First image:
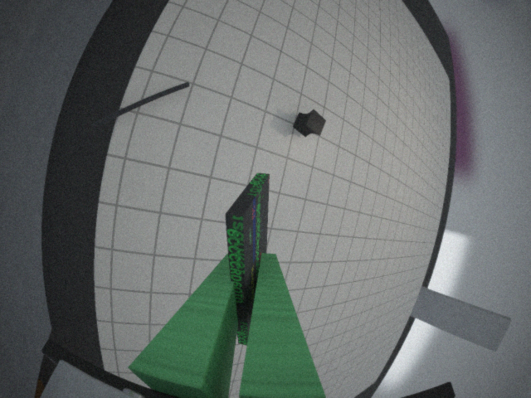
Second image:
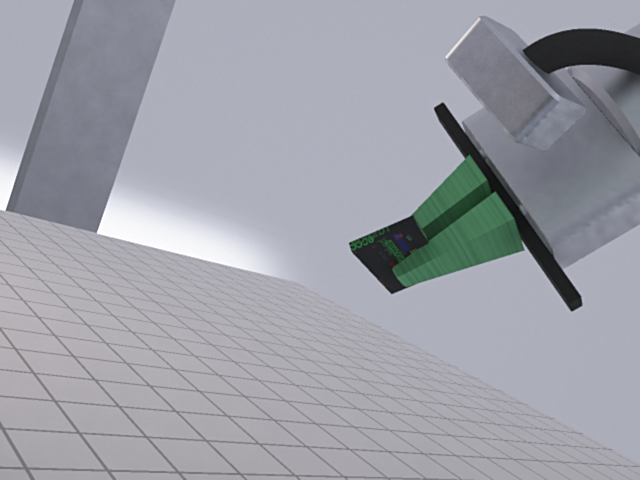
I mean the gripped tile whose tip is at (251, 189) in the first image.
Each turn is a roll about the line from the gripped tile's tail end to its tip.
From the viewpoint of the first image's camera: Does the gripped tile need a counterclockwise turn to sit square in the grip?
yes
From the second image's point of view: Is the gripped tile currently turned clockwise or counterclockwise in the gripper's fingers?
clockwise
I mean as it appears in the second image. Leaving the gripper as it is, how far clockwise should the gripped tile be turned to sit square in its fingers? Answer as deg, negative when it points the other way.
-9
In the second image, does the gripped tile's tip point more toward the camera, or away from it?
toward
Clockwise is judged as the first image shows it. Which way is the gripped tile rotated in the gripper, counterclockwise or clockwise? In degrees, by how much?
clockwise, 9 degrees
